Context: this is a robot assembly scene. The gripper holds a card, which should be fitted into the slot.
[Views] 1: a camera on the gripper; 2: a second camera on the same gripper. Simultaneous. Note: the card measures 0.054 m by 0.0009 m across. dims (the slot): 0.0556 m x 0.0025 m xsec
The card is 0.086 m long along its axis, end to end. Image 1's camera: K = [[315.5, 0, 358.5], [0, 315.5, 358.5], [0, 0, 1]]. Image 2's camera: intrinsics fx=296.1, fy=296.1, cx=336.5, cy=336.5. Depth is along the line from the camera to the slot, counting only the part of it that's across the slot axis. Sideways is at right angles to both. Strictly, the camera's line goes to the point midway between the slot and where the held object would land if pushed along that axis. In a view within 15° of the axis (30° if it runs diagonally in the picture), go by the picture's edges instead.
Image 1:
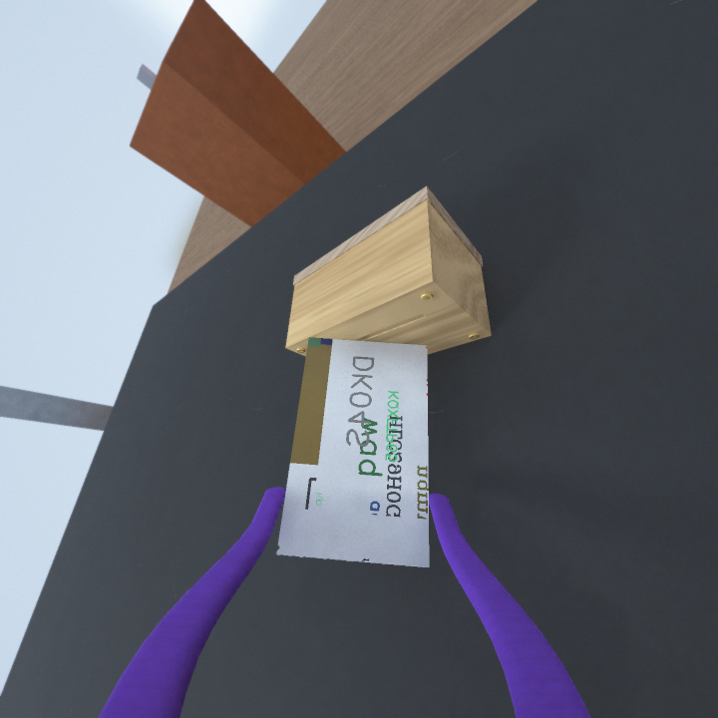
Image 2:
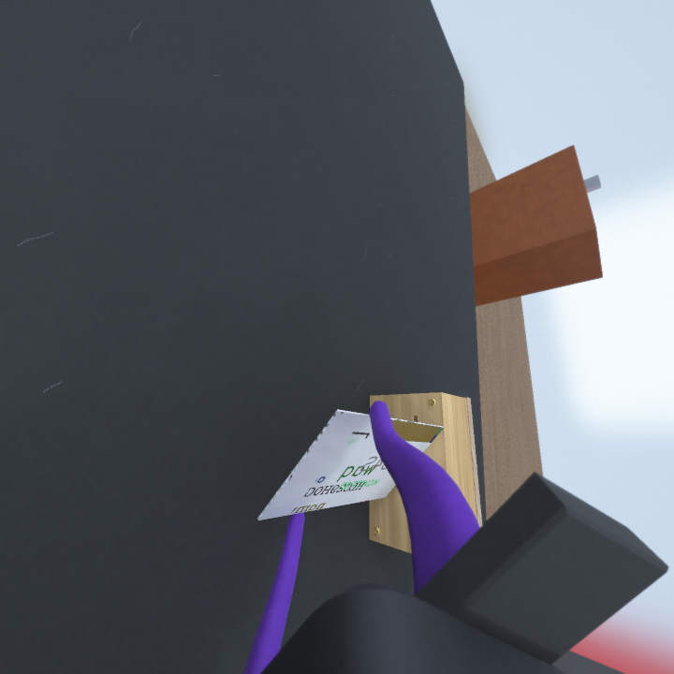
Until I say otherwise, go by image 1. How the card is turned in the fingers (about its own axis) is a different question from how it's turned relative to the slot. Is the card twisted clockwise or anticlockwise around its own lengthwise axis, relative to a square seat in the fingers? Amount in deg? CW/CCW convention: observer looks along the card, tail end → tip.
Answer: 0°
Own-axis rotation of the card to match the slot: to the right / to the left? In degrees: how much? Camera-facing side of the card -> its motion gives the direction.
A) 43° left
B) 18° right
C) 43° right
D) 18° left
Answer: A
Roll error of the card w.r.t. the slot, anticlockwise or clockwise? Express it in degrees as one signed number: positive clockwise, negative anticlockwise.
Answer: +43
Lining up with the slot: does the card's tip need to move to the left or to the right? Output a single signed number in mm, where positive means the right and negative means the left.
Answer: +1
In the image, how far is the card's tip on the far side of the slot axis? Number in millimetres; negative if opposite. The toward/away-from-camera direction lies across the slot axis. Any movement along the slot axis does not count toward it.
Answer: +3
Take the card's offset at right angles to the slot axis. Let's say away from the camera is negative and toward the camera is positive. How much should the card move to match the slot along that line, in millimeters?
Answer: +3 mm
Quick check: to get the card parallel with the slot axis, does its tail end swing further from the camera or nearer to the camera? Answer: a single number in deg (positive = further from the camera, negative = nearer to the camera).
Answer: -1
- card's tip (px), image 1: (367, 341)
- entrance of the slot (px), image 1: (369, 336)
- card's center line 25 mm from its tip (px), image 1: (364, 394)
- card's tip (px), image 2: (413, 463)
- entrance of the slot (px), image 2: (417, 468)
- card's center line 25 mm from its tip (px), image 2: (388, 464)
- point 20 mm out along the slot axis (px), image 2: (398, 471)
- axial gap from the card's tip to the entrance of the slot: 1 mm
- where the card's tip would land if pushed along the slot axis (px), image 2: (414, 462)
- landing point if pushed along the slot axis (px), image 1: (367, 339)
